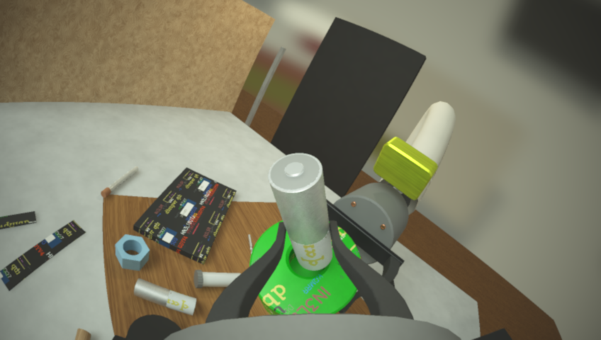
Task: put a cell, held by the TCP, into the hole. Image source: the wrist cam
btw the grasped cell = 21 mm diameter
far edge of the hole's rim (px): (312, 241)
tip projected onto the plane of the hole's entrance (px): (313, 257)
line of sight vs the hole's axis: 21 degrees
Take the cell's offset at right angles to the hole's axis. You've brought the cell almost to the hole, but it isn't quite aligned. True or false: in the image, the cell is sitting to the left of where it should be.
False
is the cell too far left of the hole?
no
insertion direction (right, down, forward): [-0.06, 0.65, 0.76]
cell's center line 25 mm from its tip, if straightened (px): (319, 237)
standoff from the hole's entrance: 0.0056 m
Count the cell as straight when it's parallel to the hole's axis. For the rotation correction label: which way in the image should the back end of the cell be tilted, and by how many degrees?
Right, 12°
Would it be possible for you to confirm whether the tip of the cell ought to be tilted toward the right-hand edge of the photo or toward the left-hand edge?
It ought to be tilted toward the left-hand edge.
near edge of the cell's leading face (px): (310, 270)
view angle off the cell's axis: 27 degrees
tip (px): (314, 254)
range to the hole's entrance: 15.8 cm
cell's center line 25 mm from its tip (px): (309, 233)
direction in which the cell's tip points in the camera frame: [0.14, 0.72, 0.69]
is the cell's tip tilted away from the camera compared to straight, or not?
no
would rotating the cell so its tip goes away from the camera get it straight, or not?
yes
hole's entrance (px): (308, 257)
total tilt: 13 degrees
